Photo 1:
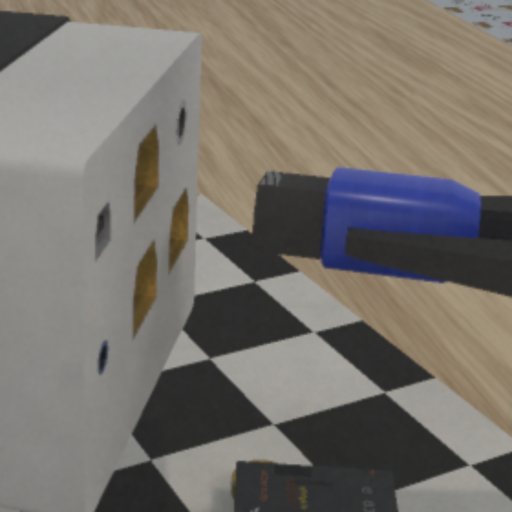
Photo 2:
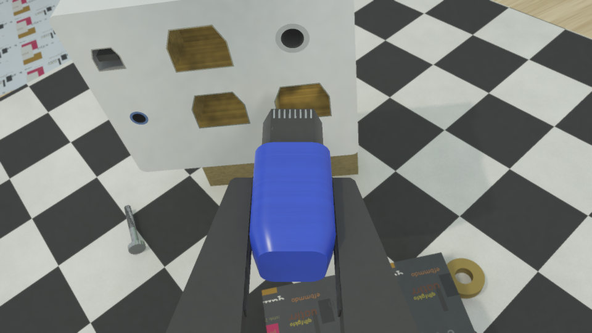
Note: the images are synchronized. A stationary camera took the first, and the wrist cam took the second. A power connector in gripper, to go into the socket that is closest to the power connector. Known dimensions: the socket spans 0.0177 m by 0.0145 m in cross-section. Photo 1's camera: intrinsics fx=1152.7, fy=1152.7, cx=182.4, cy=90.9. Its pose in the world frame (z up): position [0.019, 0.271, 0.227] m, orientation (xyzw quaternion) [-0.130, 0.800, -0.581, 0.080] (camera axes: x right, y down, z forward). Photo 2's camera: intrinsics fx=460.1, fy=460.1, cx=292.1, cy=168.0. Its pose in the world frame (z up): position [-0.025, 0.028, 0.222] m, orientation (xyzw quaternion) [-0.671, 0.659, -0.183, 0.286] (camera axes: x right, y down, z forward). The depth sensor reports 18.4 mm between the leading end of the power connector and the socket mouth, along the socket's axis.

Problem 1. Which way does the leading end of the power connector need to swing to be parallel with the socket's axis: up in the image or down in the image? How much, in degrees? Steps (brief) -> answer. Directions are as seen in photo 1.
Leading end at [259, 208]
30 mm back along its center line: [400, 224]
If it were straight, that would be at [400, 224]
The difference has a component of 0.0 px down in the image
At about 4.76 px/mm, that's 0.0 / 4.76 = 0.0 mm
Its back end leans asin(0.0 / 30) = 0° that way
Answer: 0°
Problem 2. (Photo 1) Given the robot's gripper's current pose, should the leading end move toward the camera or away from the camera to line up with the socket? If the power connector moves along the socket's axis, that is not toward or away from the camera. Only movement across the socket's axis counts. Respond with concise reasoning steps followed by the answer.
Photo 1: leading end at [259, 208], socket at [179, 227]
Photo 2: leading end at [292, 125], socket at [302, 102]
Let g be the gap along the axis, d the offset away from photo 1's camera, and s the offset downward in photo 1
s ≈ -6.4 mm
In photo 1 it looks 16.9 mm out along the axis: 0.98 g + 0.21 d = 16.9
In photo 2 it looks -3.0 mm across the axis (right is positive): 0.94 d - 0.33 s = -3.0
Solving: g = 18.4 mm, d = -5.4 mm
Answer: Away
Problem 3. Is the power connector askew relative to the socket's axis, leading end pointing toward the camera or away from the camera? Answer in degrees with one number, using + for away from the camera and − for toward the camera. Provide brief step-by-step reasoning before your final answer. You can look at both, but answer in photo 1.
If it were straight, the power connector would be seen about 82° from end-on
It's seen about 82° from end-on
Its back end leans 82 - 82 = 0°
Answer: 0
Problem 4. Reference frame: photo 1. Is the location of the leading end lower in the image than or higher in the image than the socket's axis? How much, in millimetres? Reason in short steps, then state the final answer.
Leading end at [259, 208], socket at [179, 227]
Gap along the axis ≈ 18.4 mm
Pushed straight in, it lands at [177, 198]
Its miss has a component of 29.0 px up in the image
Scale that way ≈ 4.53 px/mm
Offset = 29.0 / 4.53 = 6.4 mm
Answer: 6.4 mm higher
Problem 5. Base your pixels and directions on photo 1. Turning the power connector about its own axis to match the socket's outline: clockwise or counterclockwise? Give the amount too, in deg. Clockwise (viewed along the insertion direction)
8° counterclockwise
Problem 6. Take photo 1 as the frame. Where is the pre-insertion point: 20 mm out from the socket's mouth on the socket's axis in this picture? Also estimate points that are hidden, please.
[267, 238]
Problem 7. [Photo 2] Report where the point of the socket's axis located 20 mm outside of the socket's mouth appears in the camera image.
[303, 147]
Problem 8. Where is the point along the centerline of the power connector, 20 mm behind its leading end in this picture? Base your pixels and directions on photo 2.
[292, 179]
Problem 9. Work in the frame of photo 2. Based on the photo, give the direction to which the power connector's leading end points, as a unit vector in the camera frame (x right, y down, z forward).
[0.00, -0.78, 0.63]
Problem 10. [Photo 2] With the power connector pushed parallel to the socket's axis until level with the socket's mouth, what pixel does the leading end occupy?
[292, 84]
